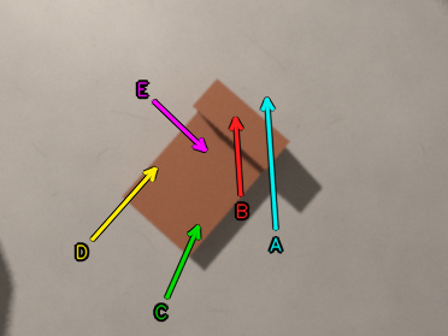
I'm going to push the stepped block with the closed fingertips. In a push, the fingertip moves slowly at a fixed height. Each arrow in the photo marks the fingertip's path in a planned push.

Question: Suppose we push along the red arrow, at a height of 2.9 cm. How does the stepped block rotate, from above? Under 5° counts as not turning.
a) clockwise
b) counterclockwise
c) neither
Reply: b
